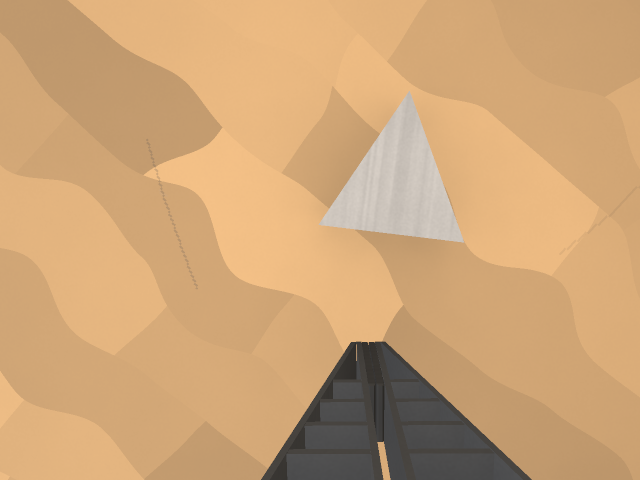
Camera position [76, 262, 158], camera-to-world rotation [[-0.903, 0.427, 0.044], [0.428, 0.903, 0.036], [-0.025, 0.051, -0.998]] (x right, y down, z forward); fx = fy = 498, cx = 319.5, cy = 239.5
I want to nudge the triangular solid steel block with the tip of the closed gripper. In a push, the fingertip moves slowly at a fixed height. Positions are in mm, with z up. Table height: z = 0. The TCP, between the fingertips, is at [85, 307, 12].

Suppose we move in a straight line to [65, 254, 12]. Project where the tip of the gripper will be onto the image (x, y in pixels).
[355, 173]

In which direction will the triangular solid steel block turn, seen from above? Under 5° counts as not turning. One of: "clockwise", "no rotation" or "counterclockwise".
clockwise
